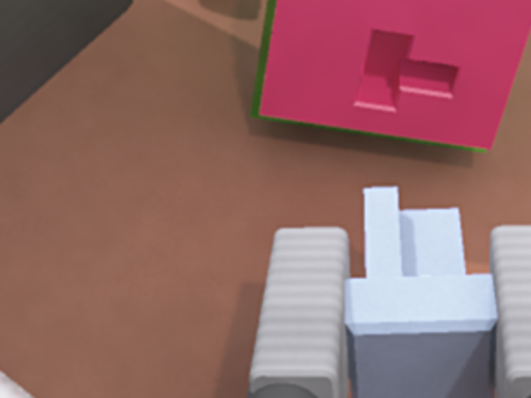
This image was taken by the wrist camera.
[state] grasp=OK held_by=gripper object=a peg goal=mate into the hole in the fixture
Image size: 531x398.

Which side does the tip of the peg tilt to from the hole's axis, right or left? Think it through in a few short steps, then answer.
Tip at [411, 217]
20 mm back along its center line: [418, 321]
If it were straight, that would be at [413, 322]
The difference has a component of 5.8 px right
At about 7.51 px/mm, that's 5.8 / 7.51 = 0.8 mm
Its back end leans asin(0.8 / 20) = 2° that way, so its tip points left
=> left

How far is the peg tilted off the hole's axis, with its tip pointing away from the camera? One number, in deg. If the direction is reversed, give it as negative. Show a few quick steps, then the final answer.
If it were straight, the peg would be seen about 44° from end-on
It's seen about 44° from end-on
Its back end leans 44 - 44 = 0°
=> 0

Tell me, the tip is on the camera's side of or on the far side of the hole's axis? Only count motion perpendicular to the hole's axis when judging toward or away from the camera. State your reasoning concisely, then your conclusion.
Tip at [411, 217], hole at [409, 75]
Gap along the axis ≈ 30.0 mm
Pushed straight in, it lands at [410, 91]
Its miss has a component of 16.0 px away from the camera
Scale that way ≈ 4.79 px/mm
Offset = 16.0 / 4.79 = 3.3 mm
=> far side

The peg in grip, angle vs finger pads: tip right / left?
left

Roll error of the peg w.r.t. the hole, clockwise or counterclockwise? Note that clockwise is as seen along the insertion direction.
counterclockwise
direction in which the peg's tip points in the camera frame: [0.03, -0.64, 0.77]
